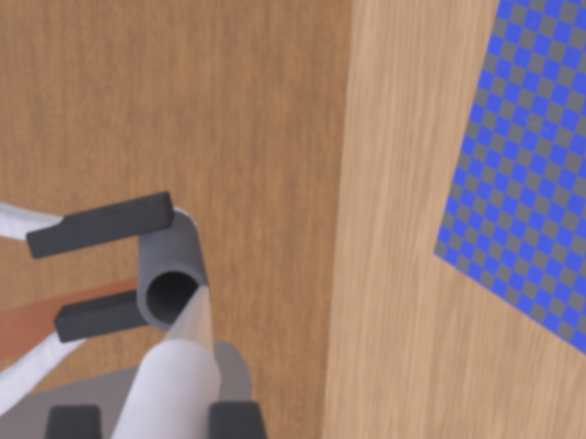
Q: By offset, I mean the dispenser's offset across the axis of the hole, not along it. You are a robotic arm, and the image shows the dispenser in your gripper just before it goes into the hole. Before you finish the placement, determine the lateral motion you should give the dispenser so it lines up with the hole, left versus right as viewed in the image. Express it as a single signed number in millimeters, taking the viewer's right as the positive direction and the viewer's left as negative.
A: -5.8 mm

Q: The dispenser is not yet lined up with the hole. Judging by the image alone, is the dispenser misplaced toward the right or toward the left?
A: Toward the right

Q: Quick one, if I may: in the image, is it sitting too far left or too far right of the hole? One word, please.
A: right

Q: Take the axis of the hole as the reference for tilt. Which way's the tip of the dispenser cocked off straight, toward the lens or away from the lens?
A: Away

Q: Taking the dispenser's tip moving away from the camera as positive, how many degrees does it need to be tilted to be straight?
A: -2°

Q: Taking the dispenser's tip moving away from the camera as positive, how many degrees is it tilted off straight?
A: 2°

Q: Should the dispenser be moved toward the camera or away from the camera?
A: away from the camera

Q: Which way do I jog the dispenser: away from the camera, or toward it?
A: away

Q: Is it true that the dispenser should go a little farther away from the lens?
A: Yes

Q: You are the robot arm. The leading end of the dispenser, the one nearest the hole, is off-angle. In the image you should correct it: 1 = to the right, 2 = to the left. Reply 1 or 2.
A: 2
